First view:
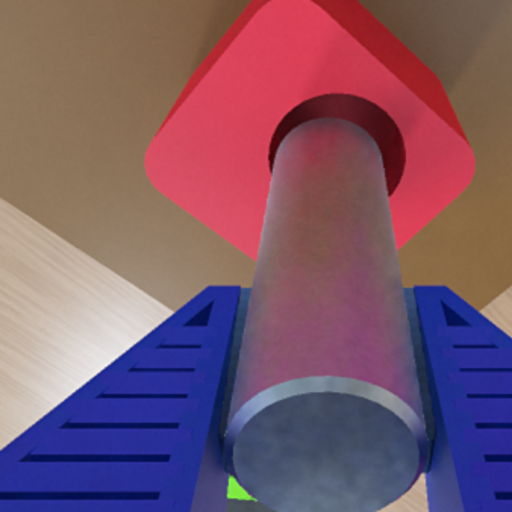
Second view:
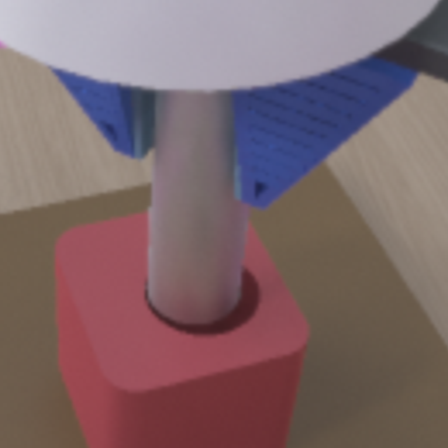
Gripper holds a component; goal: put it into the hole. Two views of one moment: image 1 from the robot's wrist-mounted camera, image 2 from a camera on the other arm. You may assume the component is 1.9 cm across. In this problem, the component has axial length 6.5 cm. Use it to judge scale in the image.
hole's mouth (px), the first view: (337,159)
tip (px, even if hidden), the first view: (328,167)
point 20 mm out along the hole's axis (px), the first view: (337,214)
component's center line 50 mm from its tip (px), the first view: (326,353)
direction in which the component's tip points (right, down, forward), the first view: [0.01, -0.51, 0.86]
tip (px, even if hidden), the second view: (193,292)
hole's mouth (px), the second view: (202,291)
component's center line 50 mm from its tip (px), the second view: (208,100)
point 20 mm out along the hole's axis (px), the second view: (208,221)
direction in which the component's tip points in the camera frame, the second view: [0.00, 0.76, 0.65]
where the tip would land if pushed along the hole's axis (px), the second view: (193,293)
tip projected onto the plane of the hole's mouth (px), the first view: (328,166)
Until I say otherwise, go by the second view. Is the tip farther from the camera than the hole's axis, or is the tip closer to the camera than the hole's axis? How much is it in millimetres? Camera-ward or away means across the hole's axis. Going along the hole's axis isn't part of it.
closer, 0.6 mm
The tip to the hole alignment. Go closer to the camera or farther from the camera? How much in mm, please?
farther, 0.6 mm
